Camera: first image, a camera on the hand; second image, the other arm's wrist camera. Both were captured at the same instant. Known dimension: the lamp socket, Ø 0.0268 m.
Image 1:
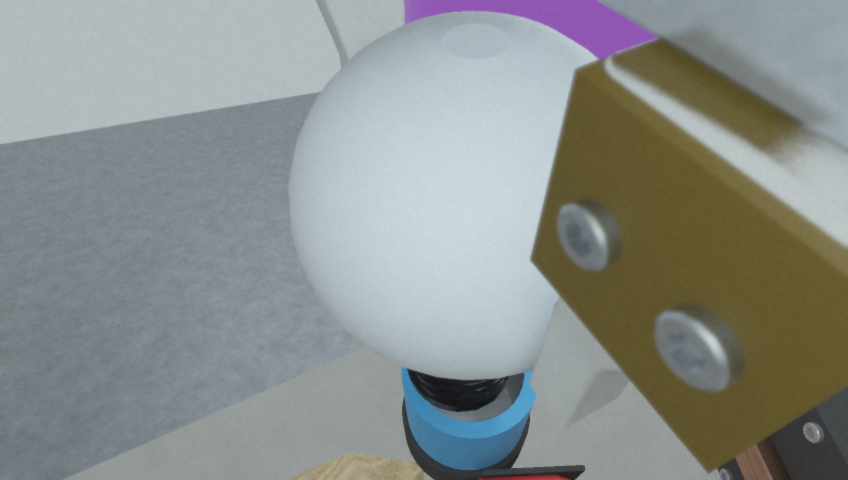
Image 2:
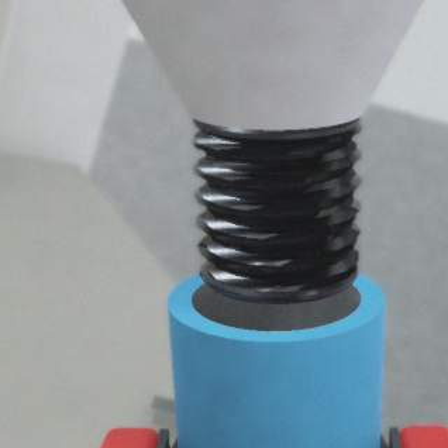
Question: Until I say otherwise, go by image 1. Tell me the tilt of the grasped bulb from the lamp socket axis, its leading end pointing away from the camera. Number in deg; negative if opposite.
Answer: 0

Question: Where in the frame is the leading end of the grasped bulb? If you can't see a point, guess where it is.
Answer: (457, 362)

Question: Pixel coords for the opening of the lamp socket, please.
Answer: (469, 367)

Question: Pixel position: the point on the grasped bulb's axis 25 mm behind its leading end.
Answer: (460, 310)

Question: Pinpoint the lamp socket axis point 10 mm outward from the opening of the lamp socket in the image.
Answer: (471, 349)

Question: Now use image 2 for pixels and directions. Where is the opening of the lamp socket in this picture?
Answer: (276, 297)

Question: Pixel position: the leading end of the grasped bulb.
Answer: (280, 276)

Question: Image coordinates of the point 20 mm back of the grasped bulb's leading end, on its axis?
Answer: (277, 150)

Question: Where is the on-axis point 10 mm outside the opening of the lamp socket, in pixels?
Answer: (275, 236)

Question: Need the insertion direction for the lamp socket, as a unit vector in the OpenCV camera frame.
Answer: [-0.01, 0.88, 0.48]

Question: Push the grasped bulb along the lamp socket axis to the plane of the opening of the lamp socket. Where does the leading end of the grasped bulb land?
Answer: (280, 290)

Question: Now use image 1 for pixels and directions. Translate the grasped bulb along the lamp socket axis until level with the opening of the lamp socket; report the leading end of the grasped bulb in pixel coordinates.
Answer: (457, 366)
